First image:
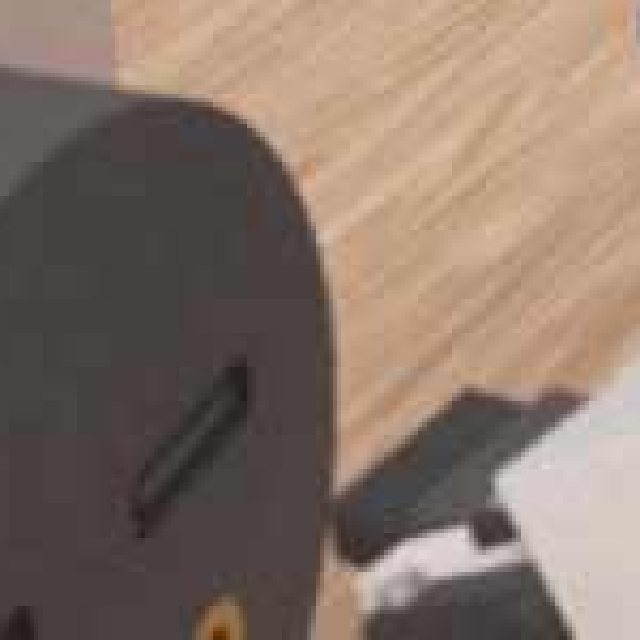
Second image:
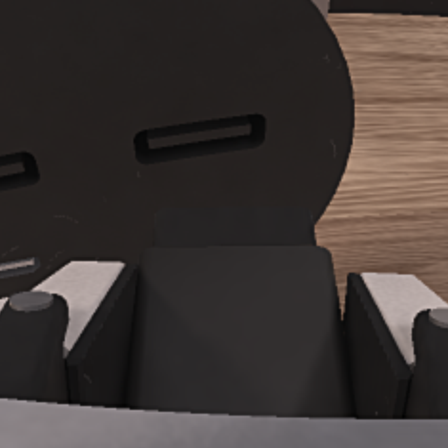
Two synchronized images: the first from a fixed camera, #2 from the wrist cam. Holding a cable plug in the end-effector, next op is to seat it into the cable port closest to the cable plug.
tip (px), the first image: (405, 471)
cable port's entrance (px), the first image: (194, 446)
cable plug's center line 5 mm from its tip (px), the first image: (443, 484)
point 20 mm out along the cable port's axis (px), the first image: (361, 482)
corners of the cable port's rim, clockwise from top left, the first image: (248, 347), (254, 413), (136, 551), (128, 482)
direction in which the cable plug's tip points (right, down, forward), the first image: [-0.84, -0.12, 0.53]
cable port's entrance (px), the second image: (201, 139)
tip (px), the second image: (233, 224)
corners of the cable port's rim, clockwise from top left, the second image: (132, 131), (266, 112), (264, 146), (136, 166)
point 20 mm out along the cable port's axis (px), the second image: (225, 212)
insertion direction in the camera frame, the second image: [-0.22, -0.77, 0.60]
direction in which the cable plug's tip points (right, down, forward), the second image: [-0.01, -0.76, 0.65]
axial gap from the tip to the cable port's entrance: 25.1 mm
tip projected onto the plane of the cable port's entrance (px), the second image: (201, 129)
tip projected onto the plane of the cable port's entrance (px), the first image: (193, 426)
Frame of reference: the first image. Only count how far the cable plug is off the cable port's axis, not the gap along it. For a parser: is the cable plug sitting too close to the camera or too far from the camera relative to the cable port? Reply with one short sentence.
It is too close to the camera.
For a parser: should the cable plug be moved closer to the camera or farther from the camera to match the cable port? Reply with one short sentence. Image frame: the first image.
It should be moved farther from the camera.
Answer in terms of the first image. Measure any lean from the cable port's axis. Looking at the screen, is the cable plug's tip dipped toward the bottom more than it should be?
No
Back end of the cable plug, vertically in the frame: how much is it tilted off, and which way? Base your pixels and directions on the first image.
6°, down
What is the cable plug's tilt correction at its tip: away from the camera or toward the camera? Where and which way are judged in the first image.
The tip needs 12° toward the camera.
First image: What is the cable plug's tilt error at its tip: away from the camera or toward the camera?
The tip is off by 12° away from the camera.
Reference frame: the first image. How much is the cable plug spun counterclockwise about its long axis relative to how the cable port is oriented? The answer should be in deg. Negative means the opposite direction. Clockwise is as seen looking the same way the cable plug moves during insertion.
0
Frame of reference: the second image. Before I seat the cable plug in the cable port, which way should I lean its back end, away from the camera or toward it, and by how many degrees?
Away from the camera, by 6 degrees.
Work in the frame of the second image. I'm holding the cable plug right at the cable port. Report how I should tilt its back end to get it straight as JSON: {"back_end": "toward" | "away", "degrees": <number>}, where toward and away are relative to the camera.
{"back_end": "away", "degrees": 6}
